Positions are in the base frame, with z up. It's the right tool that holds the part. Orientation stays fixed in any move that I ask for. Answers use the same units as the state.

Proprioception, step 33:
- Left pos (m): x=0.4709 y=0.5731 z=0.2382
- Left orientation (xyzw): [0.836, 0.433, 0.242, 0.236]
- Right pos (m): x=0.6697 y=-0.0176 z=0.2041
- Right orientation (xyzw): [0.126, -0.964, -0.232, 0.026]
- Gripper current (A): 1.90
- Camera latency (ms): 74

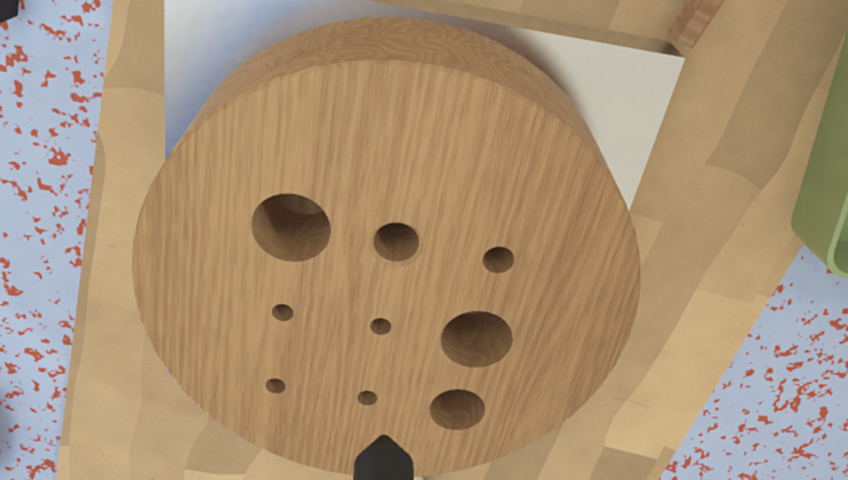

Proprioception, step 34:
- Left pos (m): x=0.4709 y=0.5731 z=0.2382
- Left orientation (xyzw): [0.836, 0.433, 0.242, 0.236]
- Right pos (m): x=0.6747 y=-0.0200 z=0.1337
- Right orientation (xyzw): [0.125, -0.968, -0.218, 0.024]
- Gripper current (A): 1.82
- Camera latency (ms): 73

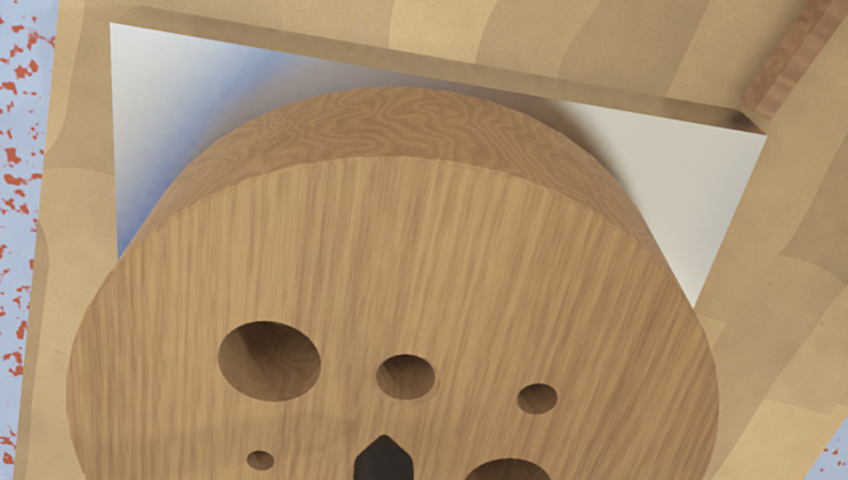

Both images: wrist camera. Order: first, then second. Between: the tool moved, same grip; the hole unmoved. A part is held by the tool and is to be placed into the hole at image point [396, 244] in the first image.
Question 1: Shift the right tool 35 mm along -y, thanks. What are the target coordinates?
x=0.6747 y=-0.0550 z=0.1337
